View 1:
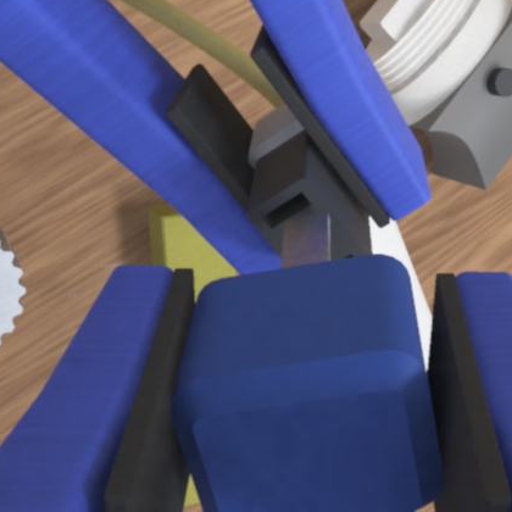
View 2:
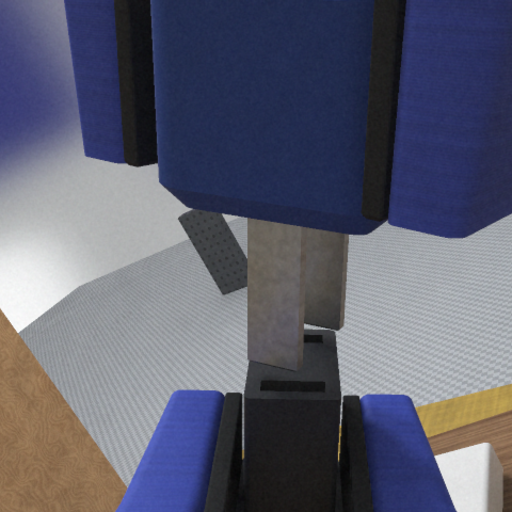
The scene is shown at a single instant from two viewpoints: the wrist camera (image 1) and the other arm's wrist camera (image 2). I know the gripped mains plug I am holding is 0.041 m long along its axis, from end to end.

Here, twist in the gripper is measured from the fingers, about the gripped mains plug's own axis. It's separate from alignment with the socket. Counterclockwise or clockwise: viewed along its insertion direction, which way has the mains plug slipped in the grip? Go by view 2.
It has slipped counterclockwise in the grip.
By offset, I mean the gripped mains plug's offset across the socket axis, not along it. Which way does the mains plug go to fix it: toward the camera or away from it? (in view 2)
Toward the camera, 2 mm.
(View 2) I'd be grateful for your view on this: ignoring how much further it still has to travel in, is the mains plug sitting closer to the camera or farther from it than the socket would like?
farther
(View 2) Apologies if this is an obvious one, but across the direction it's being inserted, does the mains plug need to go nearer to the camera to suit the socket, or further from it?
nearer
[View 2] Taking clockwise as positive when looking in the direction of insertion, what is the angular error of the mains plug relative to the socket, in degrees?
25°
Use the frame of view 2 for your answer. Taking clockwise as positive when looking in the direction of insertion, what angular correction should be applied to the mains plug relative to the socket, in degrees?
-25°
